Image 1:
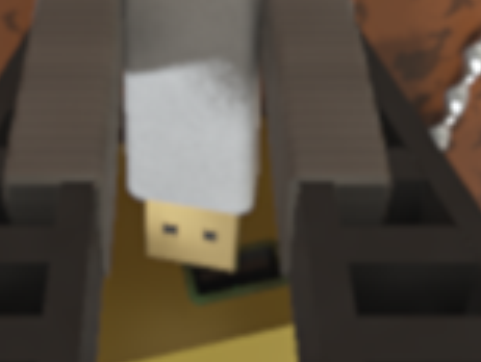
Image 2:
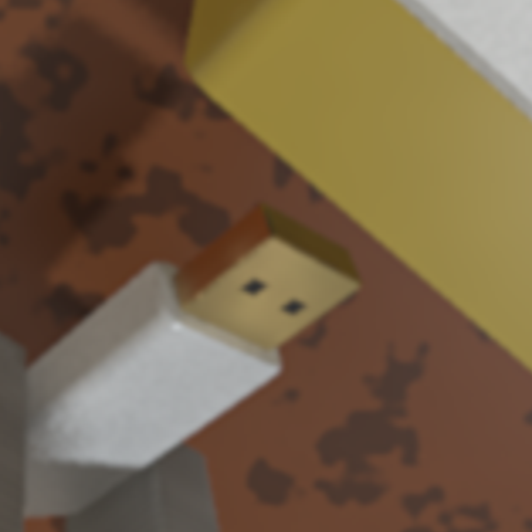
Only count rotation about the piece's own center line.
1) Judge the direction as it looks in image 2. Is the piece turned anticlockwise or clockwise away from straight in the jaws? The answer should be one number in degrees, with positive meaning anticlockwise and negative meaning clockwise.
11

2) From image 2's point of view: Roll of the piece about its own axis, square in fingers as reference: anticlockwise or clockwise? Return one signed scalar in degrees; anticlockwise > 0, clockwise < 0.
11

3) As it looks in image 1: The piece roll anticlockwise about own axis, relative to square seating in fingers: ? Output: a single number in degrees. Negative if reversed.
-11
